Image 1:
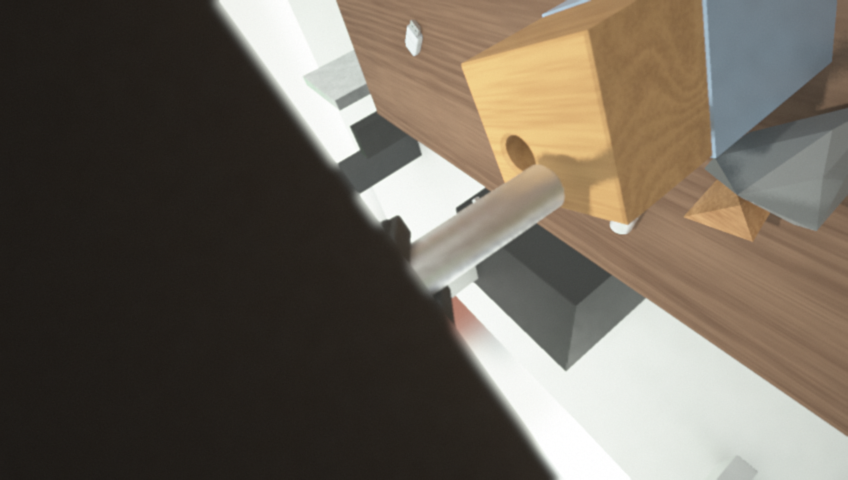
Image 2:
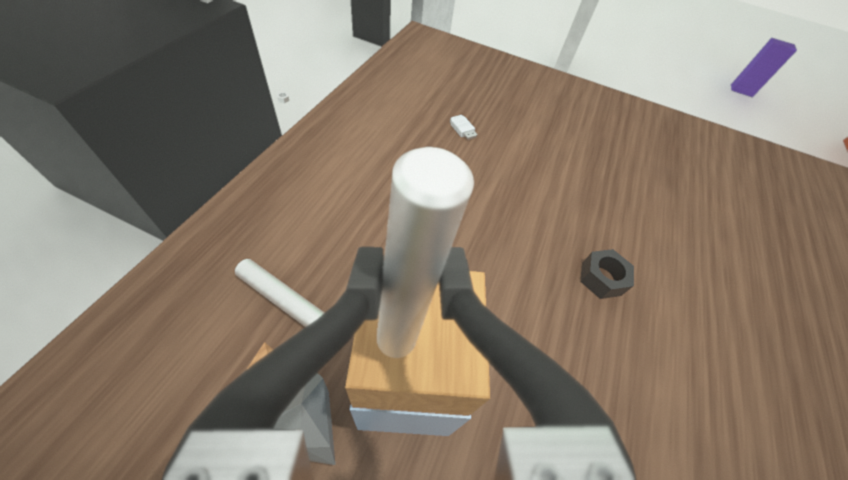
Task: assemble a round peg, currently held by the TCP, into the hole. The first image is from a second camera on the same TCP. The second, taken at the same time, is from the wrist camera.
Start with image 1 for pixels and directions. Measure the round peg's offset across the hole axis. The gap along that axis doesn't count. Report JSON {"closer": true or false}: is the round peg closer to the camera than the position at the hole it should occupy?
{"closer": true}

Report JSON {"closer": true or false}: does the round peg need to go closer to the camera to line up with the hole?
{"closer": false}

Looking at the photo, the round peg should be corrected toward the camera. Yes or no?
No

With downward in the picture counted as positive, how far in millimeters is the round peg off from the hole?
+15.0 mm

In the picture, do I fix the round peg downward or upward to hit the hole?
Fix it upward in the picture.

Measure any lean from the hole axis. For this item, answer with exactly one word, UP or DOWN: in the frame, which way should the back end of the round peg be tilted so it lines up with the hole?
DOWN

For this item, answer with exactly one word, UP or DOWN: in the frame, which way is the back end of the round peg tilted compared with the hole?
UP
